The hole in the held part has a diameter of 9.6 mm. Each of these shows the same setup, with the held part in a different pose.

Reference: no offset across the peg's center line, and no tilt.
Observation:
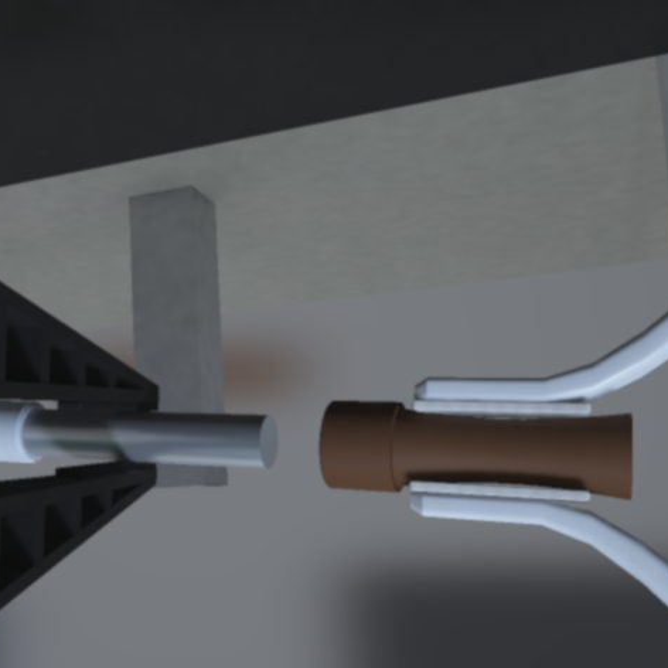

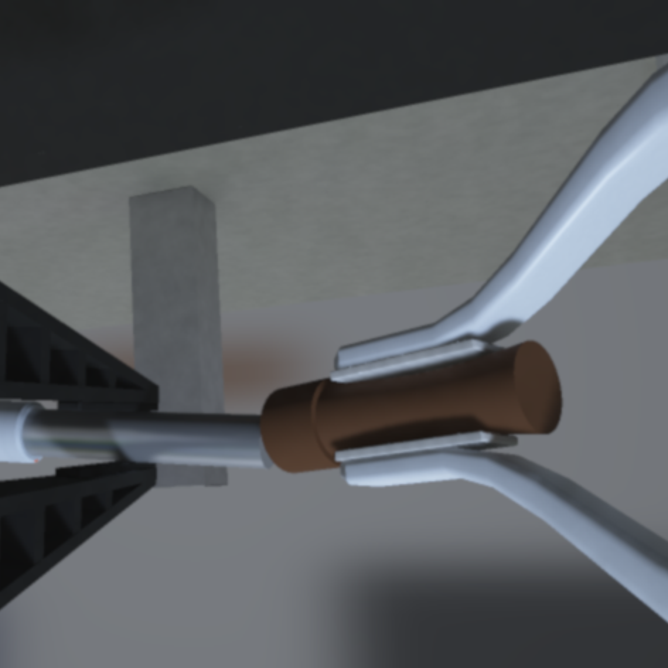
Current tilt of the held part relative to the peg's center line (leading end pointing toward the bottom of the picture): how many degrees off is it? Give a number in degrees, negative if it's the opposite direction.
+8.7

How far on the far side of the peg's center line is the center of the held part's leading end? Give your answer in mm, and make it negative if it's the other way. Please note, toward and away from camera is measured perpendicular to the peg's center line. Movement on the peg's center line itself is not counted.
-1

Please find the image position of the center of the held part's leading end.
[288, 430]

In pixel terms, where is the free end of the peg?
[269, 441]

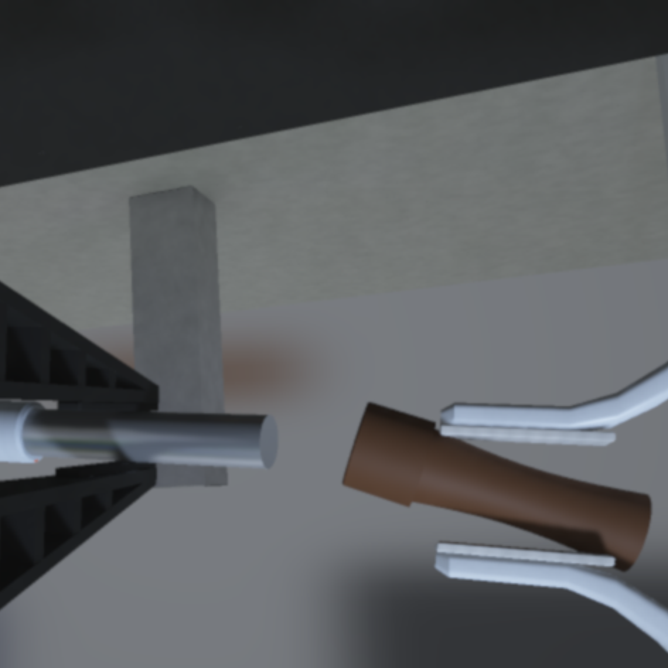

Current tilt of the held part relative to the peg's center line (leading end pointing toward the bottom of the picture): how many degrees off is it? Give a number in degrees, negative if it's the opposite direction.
-15.8

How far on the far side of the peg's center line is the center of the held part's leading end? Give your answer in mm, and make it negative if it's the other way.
+1

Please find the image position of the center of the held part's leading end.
[354, 443]

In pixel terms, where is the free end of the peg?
[269, 441]

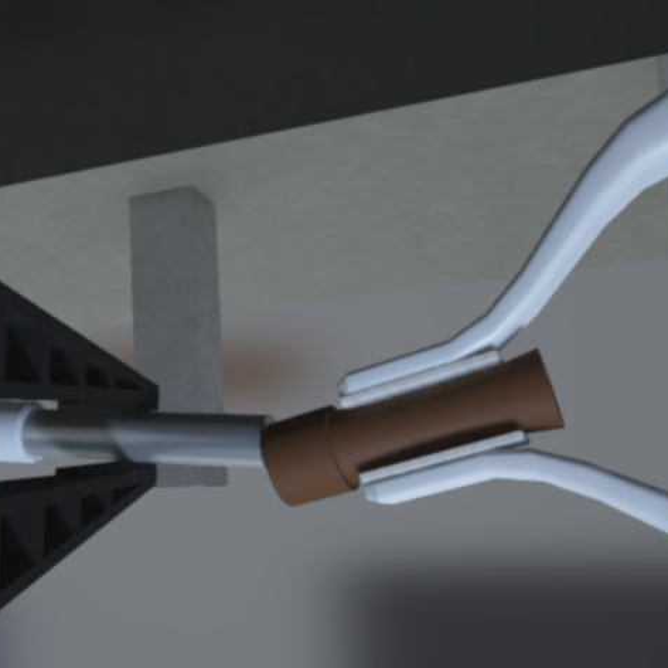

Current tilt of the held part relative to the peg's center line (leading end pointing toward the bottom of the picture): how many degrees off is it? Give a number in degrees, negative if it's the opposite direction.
+17.9

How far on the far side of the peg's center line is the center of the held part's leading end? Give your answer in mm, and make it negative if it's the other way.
0

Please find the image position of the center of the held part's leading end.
[280, 465]

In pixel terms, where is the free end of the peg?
[269, 441]

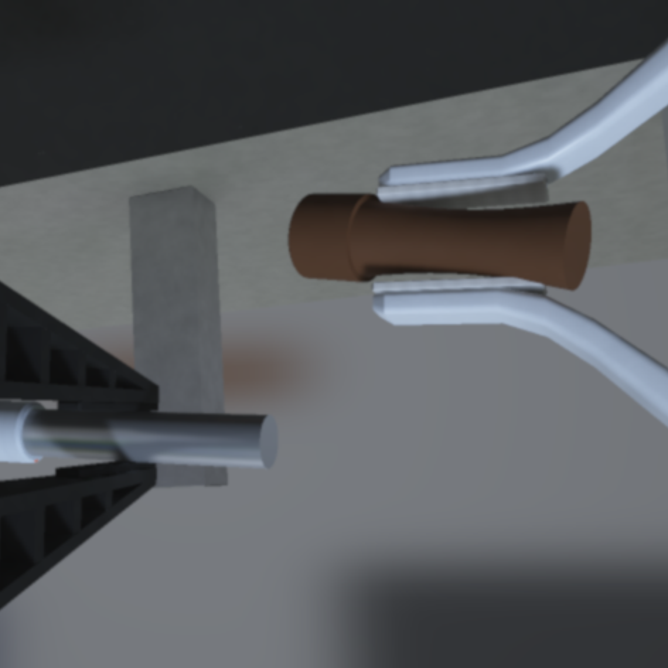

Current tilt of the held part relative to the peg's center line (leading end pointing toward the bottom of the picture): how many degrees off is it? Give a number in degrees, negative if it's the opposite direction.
-6.6

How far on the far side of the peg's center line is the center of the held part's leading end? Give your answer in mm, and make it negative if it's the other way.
+7

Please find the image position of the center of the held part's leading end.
[310, 236]

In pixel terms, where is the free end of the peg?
[269, 441]

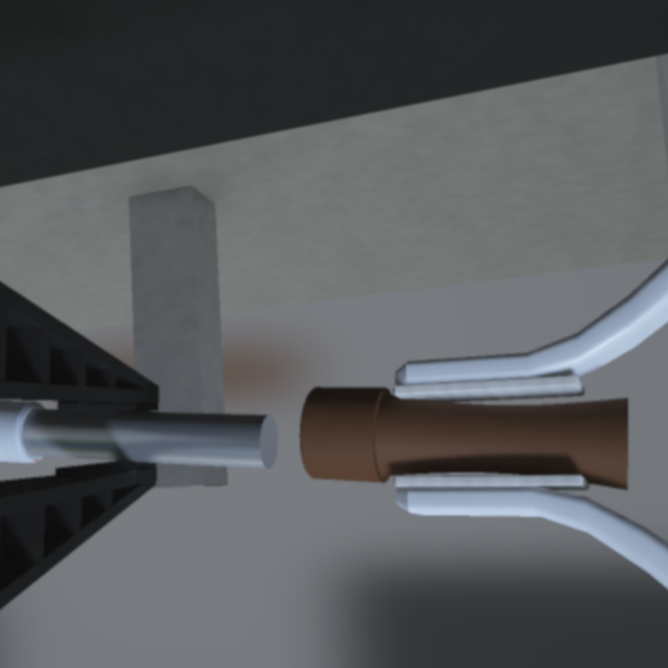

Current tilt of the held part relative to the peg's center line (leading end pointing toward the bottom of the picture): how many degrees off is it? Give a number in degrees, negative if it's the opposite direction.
0.0

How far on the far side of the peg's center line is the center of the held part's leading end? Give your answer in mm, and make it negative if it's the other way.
-7

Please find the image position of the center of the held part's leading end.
[314, 432]

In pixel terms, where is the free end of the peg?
[269, 441]

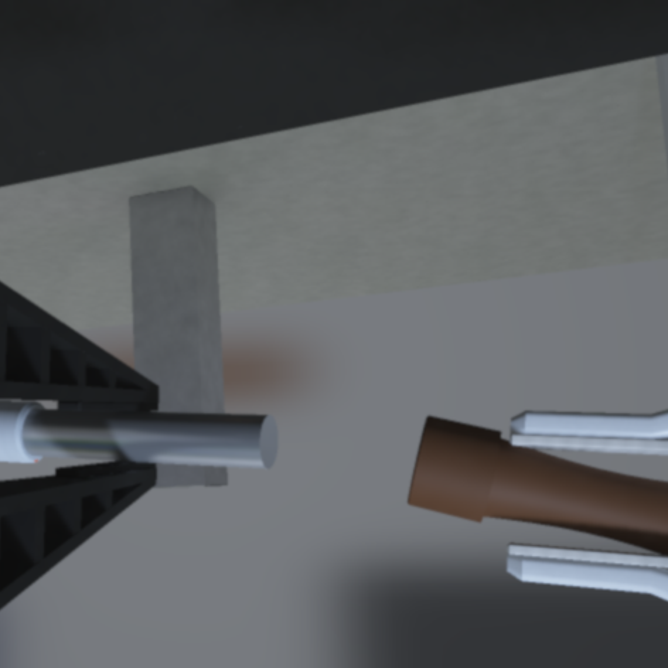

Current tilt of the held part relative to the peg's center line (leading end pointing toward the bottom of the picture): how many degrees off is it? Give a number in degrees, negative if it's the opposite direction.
-10.9

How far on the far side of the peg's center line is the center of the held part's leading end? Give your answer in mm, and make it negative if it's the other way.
0

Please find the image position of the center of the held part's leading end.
[417, 459]

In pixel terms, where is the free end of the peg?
[269, 441]

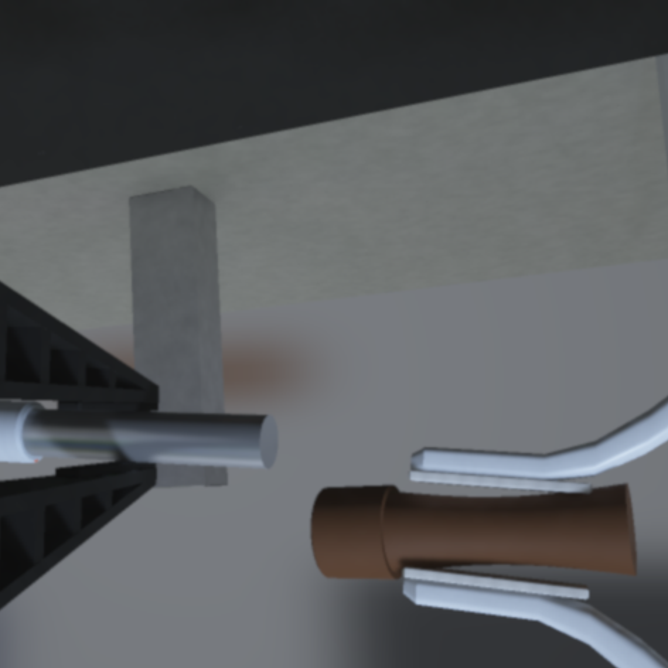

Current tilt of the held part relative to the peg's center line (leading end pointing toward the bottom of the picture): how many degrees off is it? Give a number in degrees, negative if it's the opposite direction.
+5.4

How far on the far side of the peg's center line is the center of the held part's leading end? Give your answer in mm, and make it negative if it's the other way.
-1

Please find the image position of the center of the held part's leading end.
[327, 532]

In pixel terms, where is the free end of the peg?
[269, 441]
